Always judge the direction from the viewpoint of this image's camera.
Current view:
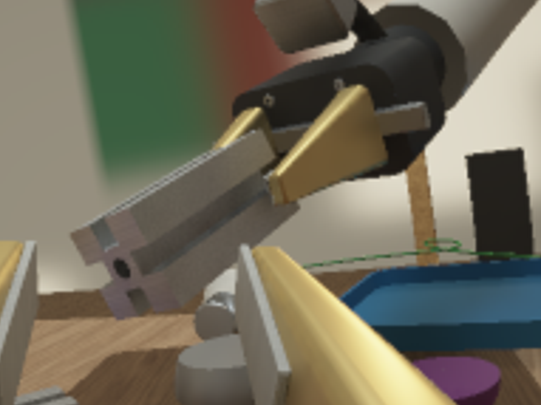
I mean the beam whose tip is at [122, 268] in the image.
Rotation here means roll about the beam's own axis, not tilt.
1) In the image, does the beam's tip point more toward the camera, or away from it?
toward
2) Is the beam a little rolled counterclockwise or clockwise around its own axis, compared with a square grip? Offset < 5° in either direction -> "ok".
counterclockwise
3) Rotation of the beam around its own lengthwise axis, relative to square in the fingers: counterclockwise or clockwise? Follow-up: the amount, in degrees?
counterclockwise, 11°
